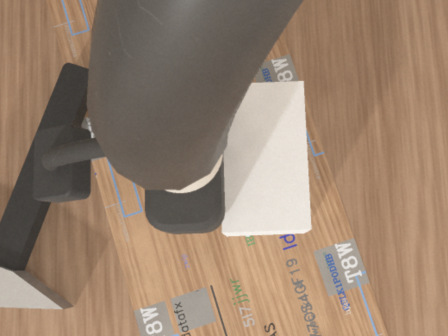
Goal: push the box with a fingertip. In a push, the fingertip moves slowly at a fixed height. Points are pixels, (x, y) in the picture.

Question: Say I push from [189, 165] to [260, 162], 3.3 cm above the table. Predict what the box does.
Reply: It slides along with almost no turn.
